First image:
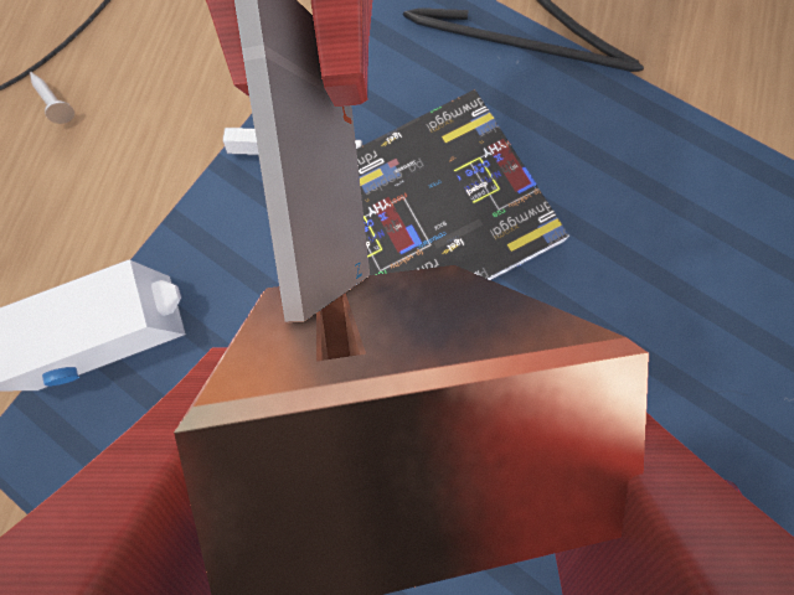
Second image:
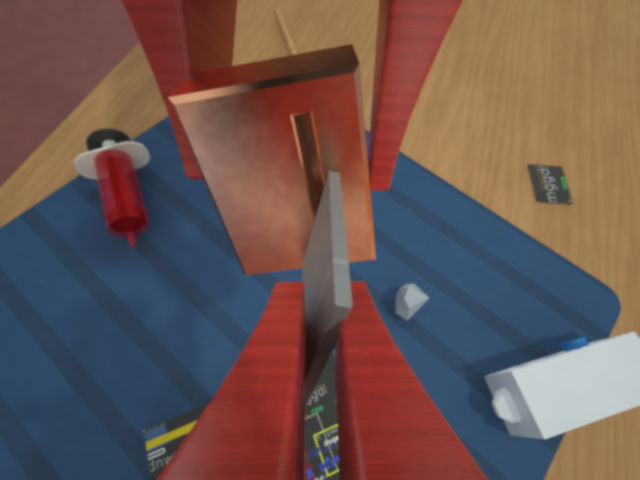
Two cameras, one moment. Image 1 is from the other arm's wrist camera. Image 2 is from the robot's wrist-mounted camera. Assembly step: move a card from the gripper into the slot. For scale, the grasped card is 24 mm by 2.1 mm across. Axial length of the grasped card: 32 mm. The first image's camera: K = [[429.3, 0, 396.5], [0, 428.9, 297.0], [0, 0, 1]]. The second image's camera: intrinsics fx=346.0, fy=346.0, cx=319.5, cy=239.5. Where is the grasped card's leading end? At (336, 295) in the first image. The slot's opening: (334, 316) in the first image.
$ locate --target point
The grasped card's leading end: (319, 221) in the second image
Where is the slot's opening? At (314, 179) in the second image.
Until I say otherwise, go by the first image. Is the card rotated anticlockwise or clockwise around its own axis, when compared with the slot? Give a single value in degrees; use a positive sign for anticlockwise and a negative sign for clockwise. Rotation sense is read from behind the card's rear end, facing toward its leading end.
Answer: -23
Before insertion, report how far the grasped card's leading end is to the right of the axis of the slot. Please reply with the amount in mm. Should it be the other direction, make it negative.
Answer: 0.5
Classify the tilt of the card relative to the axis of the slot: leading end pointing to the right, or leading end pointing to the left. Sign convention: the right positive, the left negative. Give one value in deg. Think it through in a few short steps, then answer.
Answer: Leading end at (336, 295)
30 mm back along its center line: (302, 31)
If it were straight, that would be at (302, 32)
The difference has a component of 0.1 px to the right
At about 9.15 px/mm, that's 0.1 / 9.15 = 0.0 mm
Its rear end leans asin(0.0 / 30) = 0° that way
Answer: 0
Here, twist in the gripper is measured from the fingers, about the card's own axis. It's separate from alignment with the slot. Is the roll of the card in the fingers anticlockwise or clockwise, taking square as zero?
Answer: Clockwise
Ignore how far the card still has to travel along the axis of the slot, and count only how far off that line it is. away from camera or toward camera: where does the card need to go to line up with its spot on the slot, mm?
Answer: toward camera, 9.8 mm
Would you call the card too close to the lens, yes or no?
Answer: No
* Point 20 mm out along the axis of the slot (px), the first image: (307, 111)
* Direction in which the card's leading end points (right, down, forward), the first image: [0.09, 0.97, 0.22]
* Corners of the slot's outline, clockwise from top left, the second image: (292, 116), (310, 113), (331, 229), (317, 231)
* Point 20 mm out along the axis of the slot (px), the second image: (313, 248)
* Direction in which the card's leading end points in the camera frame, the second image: [0.00, -0.64, 0.77]
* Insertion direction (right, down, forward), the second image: [0.00, -0.64, 0.77]
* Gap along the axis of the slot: 0.2 mm
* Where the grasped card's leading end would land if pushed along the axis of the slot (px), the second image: (319, 221)
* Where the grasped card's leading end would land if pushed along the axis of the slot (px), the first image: (336, 296)
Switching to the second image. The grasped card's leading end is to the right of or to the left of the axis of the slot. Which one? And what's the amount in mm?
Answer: Right, 1.1 mm
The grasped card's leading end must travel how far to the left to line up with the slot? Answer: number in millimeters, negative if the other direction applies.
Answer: 1.1
